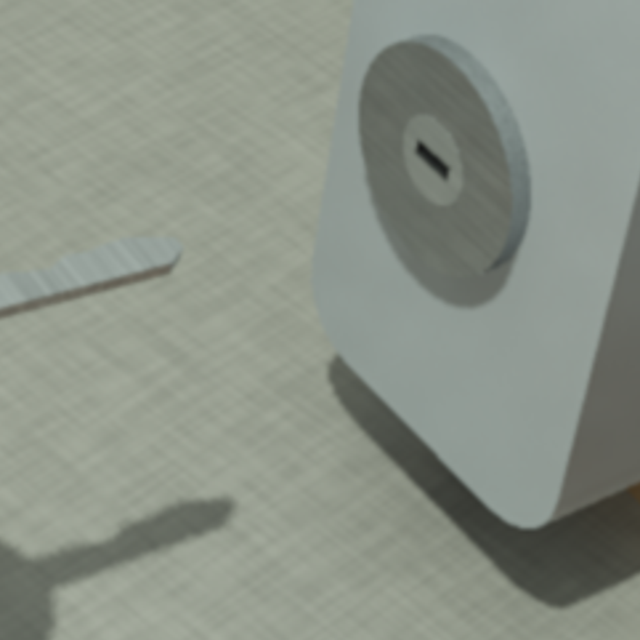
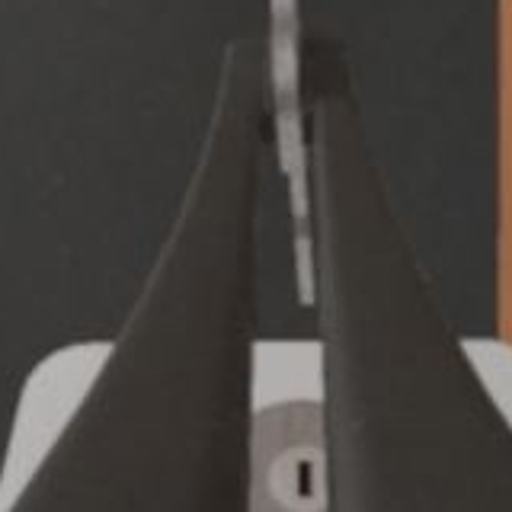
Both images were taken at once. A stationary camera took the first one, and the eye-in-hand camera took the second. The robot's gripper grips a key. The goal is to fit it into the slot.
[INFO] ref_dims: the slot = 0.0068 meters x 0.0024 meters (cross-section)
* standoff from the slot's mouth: 3.92 cm
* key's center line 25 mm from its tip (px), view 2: (297, 171)
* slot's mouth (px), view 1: (432, 160)
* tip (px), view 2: (307, 299)
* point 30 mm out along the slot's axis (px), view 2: (307, 341)
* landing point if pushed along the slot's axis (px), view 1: (428, 156)
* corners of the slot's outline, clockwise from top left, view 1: (418, 138), (450, 167), (447, 182), (415, 153)
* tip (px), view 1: (178, 247)
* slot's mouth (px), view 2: (304, 478)
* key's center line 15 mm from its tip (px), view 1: (73, 274)
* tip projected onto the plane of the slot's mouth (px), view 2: (304, 483)
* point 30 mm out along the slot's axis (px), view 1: (243, 229)
